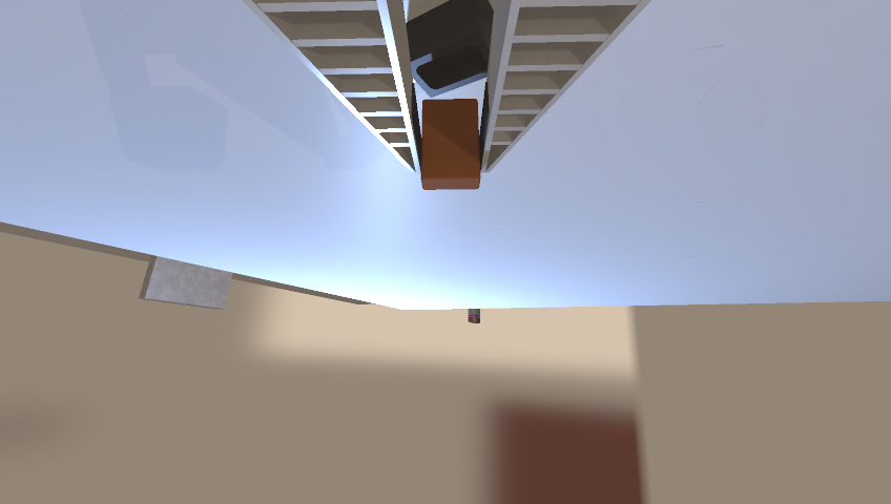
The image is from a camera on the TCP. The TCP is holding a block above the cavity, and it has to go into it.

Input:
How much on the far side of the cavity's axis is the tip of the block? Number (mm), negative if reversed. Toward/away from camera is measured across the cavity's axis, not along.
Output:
11
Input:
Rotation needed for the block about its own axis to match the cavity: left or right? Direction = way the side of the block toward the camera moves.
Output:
Left
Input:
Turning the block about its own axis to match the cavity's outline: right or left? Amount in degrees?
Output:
Left, 30°
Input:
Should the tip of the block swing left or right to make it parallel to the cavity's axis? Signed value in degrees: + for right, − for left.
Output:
3
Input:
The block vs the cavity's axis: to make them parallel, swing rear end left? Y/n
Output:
Yes
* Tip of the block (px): [450, 106]
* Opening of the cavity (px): [451, 68]
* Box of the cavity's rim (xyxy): [412, 42, 491, 91]
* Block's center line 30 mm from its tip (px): [450, 175]
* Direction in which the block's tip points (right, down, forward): [0.00, -0.95, 0.30]
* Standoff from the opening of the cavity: 8 mm
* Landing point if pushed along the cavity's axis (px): [451, 88]
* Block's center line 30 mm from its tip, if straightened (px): [445, 175]
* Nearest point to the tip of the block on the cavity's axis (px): [450, 87]
